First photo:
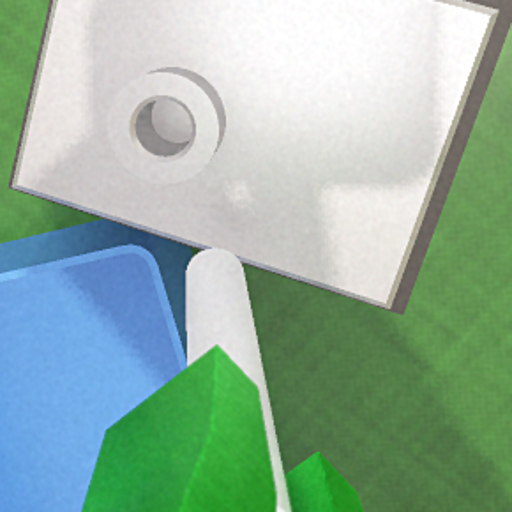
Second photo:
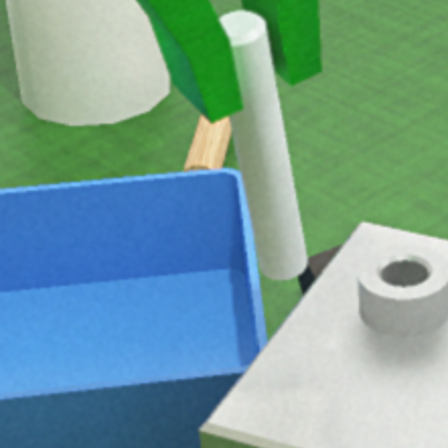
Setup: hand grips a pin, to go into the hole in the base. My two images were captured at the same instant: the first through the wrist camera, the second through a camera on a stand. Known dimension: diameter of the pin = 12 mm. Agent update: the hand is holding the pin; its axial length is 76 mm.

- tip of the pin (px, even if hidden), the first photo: (214,272)
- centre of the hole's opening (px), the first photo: (162,129)
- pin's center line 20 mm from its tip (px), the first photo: (219,316)
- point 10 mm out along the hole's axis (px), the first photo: (152,137)
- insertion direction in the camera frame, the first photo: [0.18, -0.19, 0.97]
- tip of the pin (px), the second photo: (284,266)
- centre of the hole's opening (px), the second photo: (404,270)
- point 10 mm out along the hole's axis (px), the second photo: (403,238)
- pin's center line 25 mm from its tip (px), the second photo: (270,193)
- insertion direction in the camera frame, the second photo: [0.01, 0.86, 0.51]
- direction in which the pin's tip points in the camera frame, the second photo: [0.09, 0.76, 0.64]
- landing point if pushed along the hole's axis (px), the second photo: (285,292)
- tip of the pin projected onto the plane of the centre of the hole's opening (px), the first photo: (219,259)
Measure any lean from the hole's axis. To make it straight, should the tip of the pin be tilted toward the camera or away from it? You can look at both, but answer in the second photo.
The tip should be tilted 9° toward the camera.
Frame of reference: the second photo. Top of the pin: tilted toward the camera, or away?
Toward
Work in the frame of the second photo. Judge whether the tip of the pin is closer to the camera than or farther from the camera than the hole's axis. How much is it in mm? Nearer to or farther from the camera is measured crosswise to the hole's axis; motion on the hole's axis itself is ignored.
7 mm closer
